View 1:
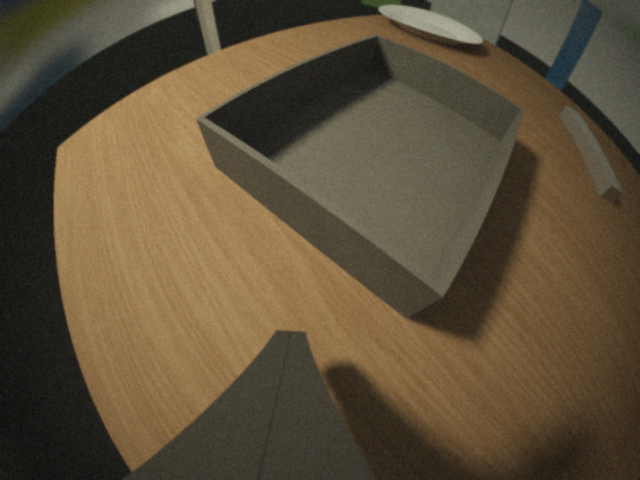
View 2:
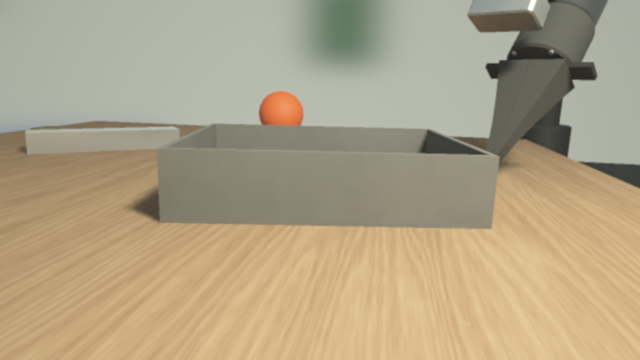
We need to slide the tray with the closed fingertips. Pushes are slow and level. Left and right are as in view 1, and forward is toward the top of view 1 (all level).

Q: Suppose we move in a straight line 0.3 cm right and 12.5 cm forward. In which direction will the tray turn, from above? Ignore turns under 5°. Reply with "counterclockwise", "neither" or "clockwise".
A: clockwise
